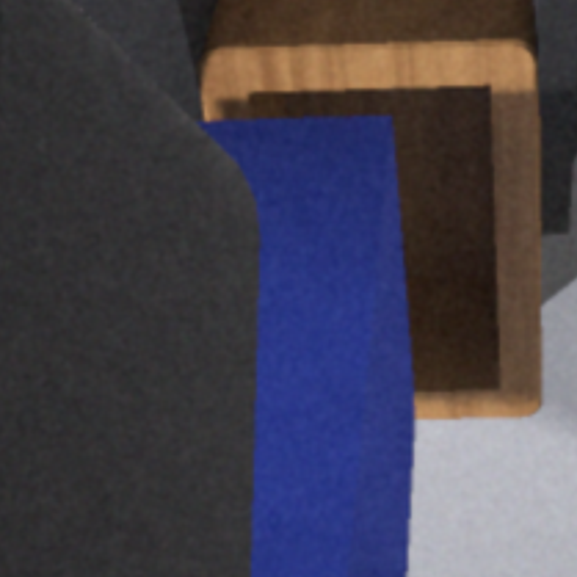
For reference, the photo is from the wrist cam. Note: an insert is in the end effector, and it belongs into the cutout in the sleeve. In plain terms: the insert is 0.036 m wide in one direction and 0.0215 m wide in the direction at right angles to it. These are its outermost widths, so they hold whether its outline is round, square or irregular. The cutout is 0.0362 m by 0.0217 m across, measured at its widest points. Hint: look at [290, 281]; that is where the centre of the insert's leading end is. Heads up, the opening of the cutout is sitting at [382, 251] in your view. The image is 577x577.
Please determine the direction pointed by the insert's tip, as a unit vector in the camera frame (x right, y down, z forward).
[0.02, -0.57, 0.82]
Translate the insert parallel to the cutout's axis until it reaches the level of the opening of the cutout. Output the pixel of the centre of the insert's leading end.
[294, 257]
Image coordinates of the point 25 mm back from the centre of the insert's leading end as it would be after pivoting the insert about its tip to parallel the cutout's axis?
[257, 474]
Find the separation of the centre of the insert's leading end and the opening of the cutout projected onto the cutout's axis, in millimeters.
3.8 mm
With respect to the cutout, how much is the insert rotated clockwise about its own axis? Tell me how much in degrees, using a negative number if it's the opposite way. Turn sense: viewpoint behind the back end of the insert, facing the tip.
0
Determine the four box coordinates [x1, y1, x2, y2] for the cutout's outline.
[247, 84, 501, 394]
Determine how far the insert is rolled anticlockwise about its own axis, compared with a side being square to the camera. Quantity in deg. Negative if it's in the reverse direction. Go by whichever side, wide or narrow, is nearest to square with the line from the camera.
+14
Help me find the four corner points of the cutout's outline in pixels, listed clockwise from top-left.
[247, 91], [490, 84], [501, 390], [290, 394]
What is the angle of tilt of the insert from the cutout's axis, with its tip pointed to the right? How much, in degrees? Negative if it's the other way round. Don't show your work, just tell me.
0
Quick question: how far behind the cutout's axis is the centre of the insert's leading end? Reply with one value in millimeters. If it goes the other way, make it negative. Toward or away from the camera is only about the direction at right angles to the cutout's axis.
+2.1
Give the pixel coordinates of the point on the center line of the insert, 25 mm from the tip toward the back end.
[257, 474]
